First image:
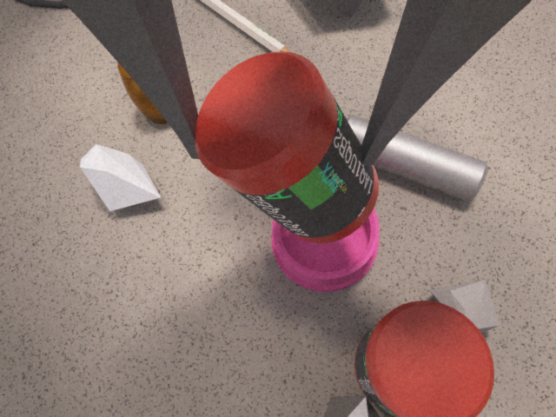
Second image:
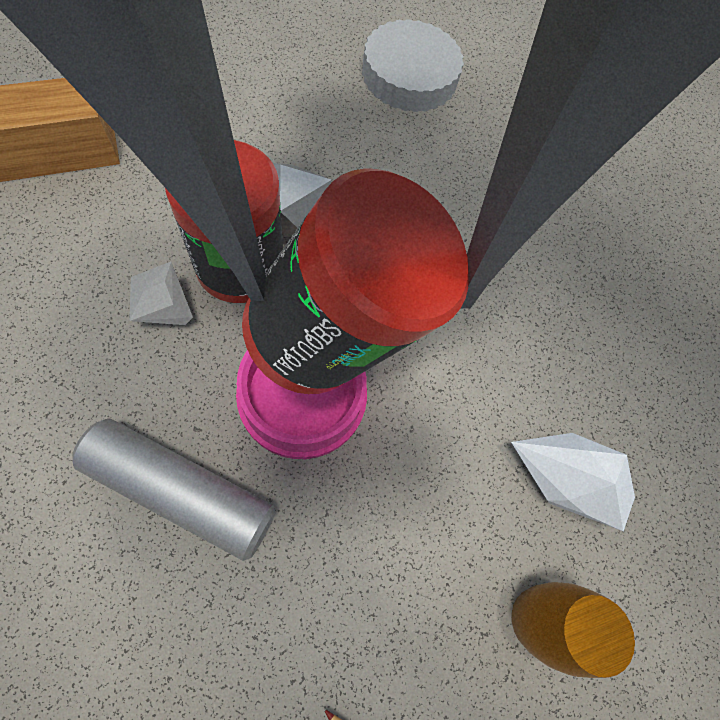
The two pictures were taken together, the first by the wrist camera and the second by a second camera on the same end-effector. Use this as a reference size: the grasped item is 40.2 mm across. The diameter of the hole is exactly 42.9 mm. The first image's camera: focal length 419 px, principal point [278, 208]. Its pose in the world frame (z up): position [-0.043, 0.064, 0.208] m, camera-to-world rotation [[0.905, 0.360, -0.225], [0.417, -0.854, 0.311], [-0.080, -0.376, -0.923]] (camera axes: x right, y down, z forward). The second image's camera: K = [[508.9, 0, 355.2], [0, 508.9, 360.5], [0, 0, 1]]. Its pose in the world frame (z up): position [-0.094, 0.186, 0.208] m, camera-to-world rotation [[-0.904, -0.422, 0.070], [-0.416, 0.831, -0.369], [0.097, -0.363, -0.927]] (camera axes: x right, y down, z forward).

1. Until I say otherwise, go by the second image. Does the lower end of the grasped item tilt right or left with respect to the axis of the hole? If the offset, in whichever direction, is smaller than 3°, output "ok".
Left

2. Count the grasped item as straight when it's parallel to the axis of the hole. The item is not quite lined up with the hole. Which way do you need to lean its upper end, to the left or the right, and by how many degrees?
To the left, 22°

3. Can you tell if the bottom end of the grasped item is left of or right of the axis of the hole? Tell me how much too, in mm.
0 mm

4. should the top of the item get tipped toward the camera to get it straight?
no

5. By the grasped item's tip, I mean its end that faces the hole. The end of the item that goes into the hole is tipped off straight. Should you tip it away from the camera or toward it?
toward

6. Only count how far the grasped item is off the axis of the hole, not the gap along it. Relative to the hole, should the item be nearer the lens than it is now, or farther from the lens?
Nearer

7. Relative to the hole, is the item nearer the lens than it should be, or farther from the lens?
Farther
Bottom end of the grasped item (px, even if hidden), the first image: [327, 194]
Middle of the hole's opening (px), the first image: [325, 226]
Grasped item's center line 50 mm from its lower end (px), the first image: [266, 126]
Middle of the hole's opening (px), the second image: [302, 380]
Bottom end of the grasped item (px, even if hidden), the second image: [302, 334]
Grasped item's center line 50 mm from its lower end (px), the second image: [382, 261]
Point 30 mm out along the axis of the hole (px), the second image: [302, 350]
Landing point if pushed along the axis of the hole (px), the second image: [302, 376]
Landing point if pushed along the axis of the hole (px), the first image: [325, 229]
